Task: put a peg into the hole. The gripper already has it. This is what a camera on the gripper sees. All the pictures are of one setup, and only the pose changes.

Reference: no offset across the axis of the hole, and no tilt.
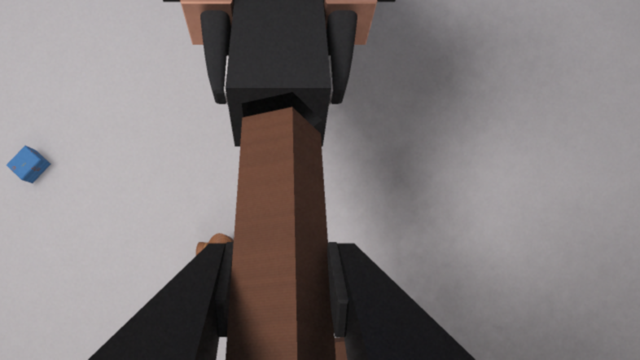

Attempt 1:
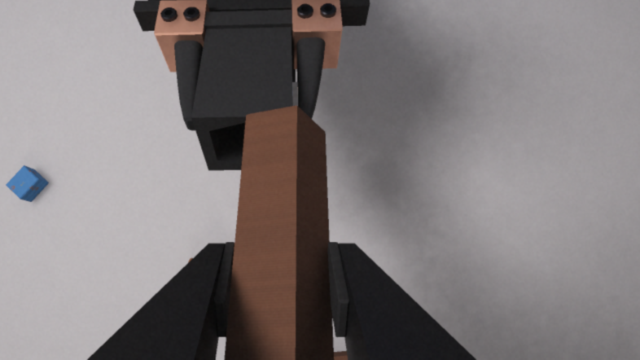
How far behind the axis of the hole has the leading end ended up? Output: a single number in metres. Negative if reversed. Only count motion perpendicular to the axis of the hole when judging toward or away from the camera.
-0.0105
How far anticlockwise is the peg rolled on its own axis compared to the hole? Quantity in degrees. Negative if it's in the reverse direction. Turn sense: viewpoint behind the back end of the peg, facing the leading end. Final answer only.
-2
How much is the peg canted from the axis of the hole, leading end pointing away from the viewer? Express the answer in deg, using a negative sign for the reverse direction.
-3
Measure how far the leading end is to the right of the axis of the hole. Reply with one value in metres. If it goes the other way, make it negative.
0.0110
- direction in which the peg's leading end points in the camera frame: [0.03, -0.85, 0.53]

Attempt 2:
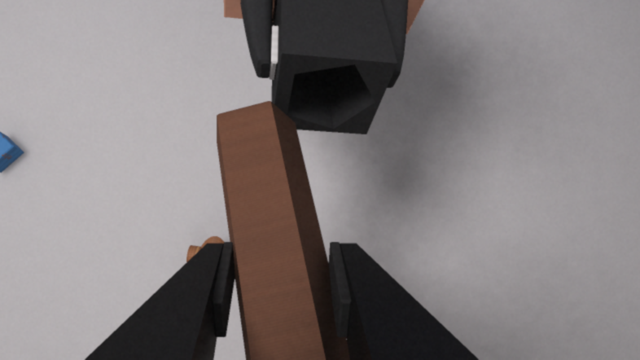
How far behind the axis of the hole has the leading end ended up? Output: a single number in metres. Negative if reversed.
0.0070
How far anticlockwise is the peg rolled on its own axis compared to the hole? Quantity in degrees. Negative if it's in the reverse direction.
-1
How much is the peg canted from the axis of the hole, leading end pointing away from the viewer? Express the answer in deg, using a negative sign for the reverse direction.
-11
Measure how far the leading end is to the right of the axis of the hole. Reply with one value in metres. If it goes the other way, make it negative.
-0.0221
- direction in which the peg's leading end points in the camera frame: [-0.19, -0.88, 0.44]

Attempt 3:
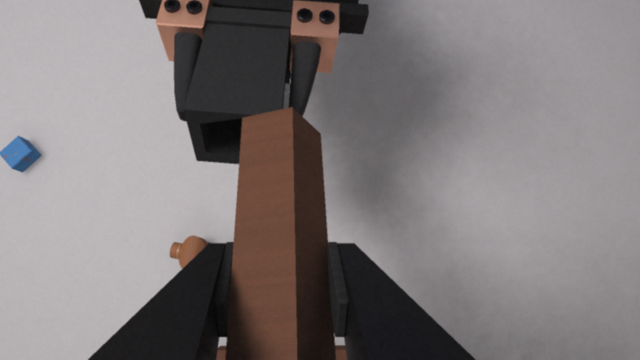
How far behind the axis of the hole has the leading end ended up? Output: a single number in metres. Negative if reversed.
-0.0131
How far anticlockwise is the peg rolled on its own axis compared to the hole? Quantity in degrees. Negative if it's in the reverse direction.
2
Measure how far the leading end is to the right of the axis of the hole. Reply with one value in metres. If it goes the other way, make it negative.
0.0132
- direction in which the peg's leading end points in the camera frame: [0.00, -0.83, 0.56]

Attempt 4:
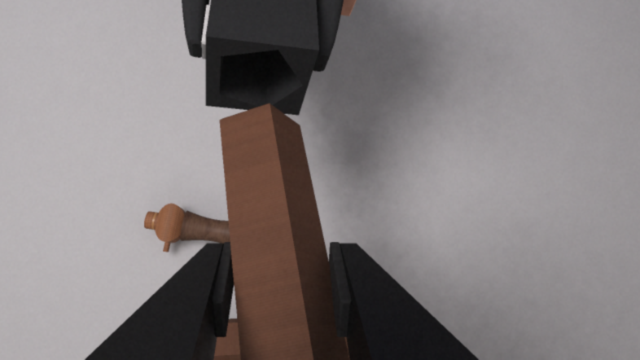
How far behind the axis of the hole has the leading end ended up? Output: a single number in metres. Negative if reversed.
0.0099
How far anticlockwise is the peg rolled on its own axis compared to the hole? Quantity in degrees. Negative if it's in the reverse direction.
9
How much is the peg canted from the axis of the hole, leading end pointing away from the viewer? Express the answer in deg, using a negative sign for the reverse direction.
-1
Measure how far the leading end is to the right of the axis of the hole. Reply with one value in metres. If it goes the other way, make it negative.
0.0005
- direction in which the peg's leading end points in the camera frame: [-0.15, -0.85, 0.50]

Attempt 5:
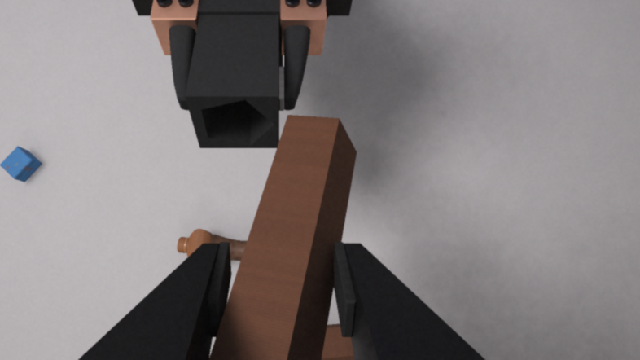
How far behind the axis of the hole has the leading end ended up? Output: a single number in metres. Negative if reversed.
-0.0116
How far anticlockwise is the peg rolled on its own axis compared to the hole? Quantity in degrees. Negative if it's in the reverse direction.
-8
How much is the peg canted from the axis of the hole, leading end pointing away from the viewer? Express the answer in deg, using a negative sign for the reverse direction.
3
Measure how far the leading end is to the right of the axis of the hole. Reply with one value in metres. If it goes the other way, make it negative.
0.0265
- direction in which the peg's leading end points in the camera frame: [0.24, -0.78, 0.58]

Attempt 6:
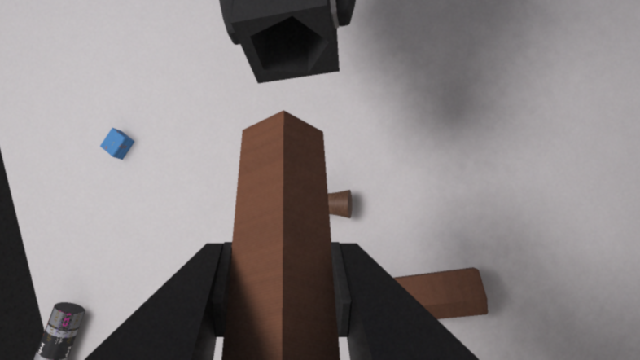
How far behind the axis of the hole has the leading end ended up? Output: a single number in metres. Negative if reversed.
0.0087
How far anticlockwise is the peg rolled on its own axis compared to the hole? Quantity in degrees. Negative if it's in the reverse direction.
3
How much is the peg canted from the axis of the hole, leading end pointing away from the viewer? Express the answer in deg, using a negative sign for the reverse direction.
7
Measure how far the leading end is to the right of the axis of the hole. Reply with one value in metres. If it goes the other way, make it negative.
-0.0011
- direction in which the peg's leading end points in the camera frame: [0.01, -0.78, 0.62]

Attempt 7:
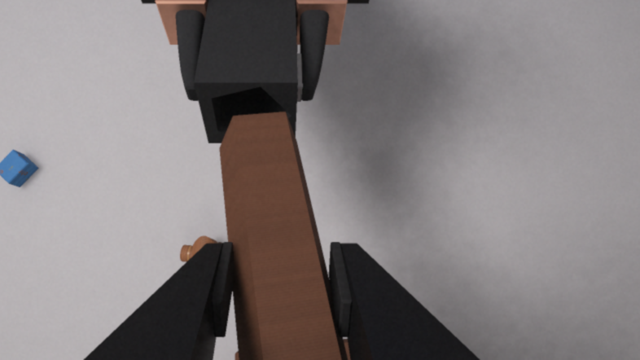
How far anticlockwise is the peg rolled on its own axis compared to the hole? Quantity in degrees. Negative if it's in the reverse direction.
-22
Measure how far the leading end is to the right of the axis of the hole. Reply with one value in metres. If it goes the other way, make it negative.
0.0032
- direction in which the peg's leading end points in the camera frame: [-0.16, -0.80, 0.57]
